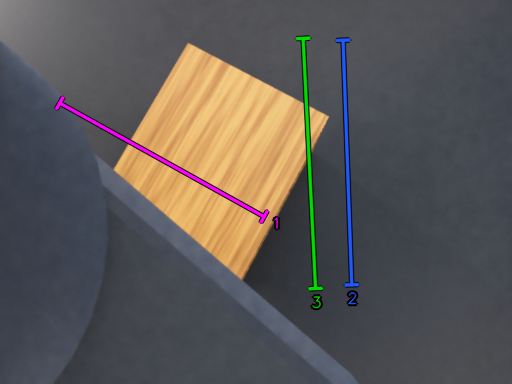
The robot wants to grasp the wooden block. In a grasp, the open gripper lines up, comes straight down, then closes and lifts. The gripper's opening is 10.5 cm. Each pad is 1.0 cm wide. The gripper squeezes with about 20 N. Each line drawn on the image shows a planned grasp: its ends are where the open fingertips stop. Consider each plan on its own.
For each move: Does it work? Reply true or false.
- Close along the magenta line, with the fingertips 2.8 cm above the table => false
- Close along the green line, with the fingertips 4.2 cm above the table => false
